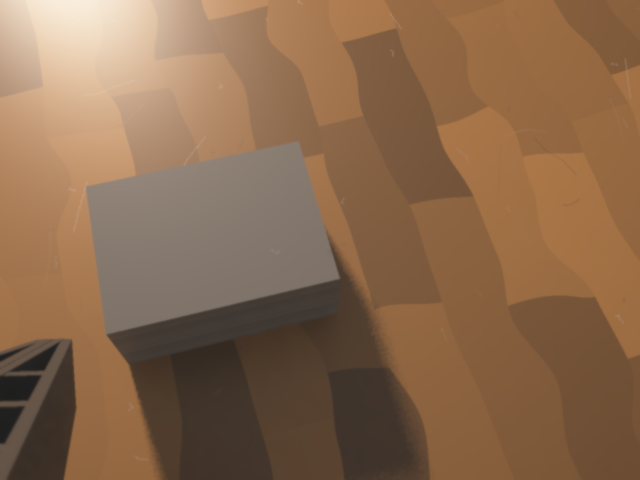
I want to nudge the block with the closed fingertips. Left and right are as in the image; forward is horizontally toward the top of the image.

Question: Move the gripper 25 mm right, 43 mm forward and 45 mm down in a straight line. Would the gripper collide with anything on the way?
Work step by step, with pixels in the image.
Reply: Path of the gripper's tip: (56, 374) to (218, 275)
Height above the table: 48 mm to 3 mm
After 33 mm, a finger hits the block at (134, 327).
Answer: Yes.
